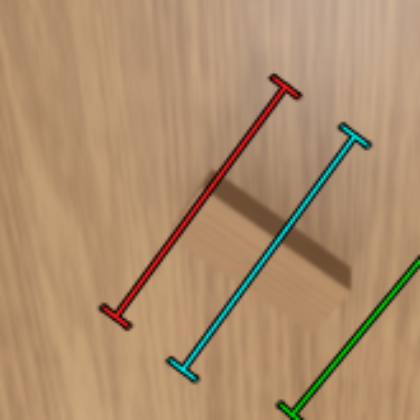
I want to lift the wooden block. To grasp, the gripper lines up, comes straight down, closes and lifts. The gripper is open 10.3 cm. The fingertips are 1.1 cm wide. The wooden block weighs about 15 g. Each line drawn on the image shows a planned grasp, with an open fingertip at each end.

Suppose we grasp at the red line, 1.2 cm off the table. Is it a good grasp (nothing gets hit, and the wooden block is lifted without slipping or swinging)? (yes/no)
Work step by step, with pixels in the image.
Open fingertips: [115, 316] and [285, 86]
Way in: clear.
The fingers overlap it by 0.8 cm from their tips.
Width at the pads: 2.0 cm
Once gripped, the pads press on it head-on.
Weight: about 15 g
Center of mass: [263, 252], 2.7 cm horizontally from the middle of where it's gripped
The pads can hold that.
Answer: yes
